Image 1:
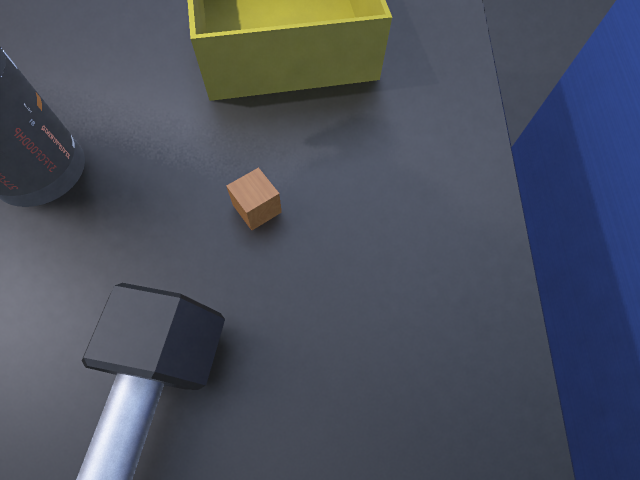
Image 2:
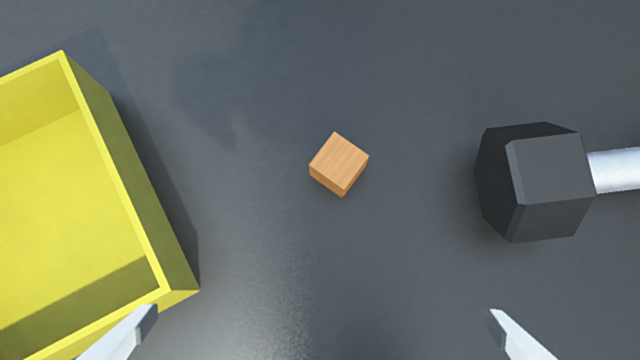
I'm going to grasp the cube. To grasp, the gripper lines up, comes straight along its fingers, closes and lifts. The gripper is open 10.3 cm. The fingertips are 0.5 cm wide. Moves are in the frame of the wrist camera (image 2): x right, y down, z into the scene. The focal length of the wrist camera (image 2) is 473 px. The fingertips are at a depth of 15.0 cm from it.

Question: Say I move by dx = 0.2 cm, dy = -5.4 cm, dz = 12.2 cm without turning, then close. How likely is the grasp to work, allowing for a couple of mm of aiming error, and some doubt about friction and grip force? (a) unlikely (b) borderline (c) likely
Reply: a

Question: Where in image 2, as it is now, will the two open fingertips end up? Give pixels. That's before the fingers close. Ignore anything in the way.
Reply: [234, 158] and [414, 160]

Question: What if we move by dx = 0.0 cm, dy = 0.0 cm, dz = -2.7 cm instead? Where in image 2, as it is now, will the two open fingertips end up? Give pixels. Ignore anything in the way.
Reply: [122, 339] and [520, 346]

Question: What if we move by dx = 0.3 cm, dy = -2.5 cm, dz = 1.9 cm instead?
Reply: [184, 226] and [473, 230]

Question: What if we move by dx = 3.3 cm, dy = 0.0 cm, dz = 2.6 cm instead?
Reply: [271, 291] and [548, 295]

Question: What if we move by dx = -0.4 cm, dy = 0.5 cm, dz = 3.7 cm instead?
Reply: [179, 298] and [441, 302]
